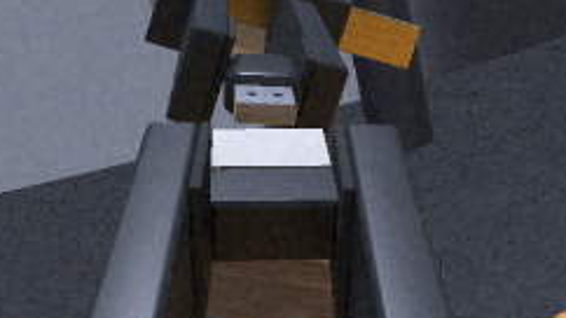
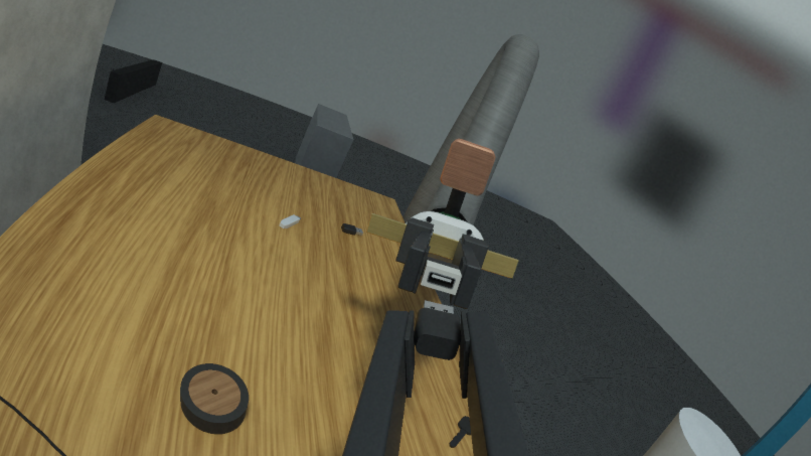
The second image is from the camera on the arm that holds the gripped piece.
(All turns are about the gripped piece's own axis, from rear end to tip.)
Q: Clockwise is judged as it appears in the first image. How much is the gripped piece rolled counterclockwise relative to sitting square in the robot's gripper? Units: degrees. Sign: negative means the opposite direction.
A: 13.5
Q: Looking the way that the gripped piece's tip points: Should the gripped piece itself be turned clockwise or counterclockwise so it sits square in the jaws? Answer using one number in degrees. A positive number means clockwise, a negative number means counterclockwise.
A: -13.5
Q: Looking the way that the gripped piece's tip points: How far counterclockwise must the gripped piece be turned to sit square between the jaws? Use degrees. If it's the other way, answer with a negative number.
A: 13.5
